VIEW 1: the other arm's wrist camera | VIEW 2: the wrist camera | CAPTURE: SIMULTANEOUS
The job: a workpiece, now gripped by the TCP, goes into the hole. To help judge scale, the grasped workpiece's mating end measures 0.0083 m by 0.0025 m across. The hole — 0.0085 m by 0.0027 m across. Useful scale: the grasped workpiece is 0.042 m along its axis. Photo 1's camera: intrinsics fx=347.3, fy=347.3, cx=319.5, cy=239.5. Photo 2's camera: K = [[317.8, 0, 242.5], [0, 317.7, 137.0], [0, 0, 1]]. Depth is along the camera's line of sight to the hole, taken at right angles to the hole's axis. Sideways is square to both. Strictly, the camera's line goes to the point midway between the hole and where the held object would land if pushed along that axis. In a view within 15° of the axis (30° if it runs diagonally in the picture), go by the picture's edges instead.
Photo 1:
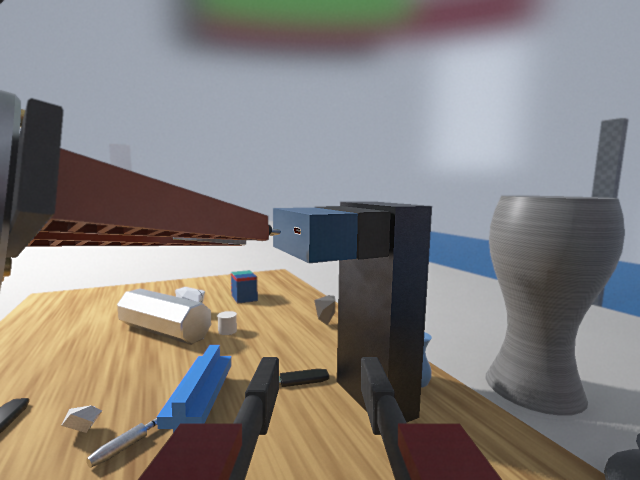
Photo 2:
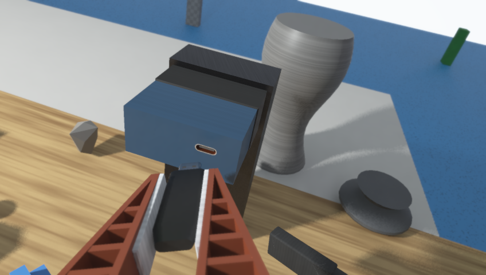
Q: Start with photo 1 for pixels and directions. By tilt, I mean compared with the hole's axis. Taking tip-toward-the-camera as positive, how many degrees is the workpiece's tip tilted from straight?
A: -17 degrees

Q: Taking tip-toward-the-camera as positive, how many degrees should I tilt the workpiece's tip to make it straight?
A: 17 degrees

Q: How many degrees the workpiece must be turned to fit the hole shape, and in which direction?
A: 16° clockwise

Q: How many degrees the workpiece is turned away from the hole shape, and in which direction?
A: 16° counterclockwise

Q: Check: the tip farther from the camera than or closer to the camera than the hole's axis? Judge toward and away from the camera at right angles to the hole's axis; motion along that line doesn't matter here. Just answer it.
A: Farther

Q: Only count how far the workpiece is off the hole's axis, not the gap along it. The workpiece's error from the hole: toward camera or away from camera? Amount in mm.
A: Away from camera, 2 mm.
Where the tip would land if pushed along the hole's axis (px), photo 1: [295, 231]

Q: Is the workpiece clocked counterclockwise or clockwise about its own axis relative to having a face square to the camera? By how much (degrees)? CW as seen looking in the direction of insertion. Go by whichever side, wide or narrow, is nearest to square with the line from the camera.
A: Hard to tell from this view: probably between 0° and 29° counterclockwise. A closer look or another angle would help.
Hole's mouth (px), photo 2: [205, 149]

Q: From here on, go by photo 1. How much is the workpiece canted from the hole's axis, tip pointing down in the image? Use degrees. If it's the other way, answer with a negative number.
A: +8
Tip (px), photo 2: [190, 165]
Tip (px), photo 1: [275, 232]
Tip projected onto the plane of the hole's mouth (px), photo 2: [200, 149]
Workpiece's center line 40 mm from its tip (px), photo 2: [174, 241]
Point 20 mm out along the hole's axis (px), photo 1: [259, 232]
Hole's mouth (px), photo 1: [297, 230]

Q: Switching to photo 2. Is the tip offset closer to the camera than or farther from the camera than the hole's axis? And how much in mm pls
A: Farther, 1 mm
